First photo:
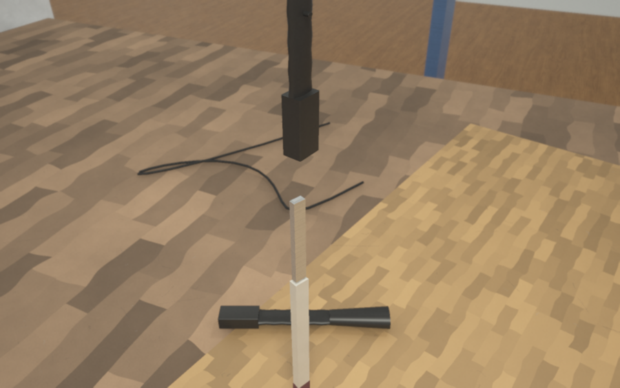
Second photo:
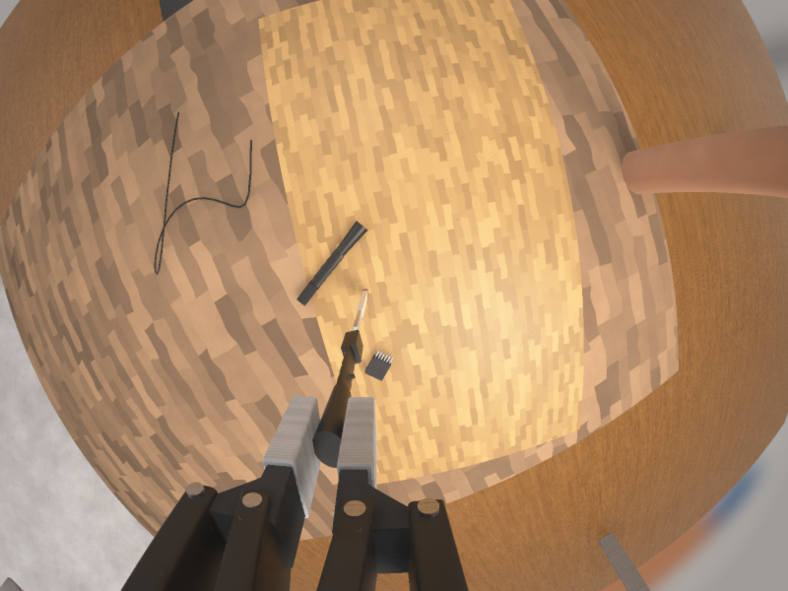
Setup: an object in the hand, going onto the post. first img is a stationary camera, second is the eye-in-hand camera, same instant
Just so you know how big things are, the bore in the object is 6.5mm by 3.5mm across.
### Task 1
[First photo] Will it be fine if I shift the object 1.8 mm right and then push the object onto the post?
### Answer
Not yet. That move goes the wrong way. Roll the object 12 degrees clockwise, as seen from its tail end. Move the object 1.8 mm left. Then guide it straight on.

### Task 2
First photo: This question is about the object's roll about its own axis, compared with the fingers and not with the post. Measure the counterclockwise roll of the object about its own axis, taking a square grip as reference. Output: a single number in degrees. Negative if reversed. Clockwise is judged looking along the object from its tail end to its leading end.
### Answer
12
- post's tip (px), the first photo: (297, 198)
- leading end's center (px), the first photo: (301, 152)
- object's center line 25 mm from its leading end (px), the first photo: (300, 91)
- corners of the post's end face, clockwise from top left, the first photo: (291, 200), (300, 195), (303, 197), (294, 201)
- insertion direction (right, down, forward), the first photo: [0.00, 0.83, 0.56]
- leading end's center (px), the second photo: (354, 339)
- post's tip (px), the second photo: (355, 330)
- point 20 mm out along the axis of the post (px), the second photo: (352, 340)
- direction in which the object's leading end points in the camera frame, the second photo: [-0.04, -0.21, 0.98]
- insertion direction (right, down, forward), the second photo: [-0.03, -0.21, 0.98]
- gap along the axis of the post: 21.7 mm
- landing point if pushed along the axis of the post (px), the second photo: (357, 328)
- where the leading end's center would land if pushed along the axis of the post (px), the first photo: (301, 199)
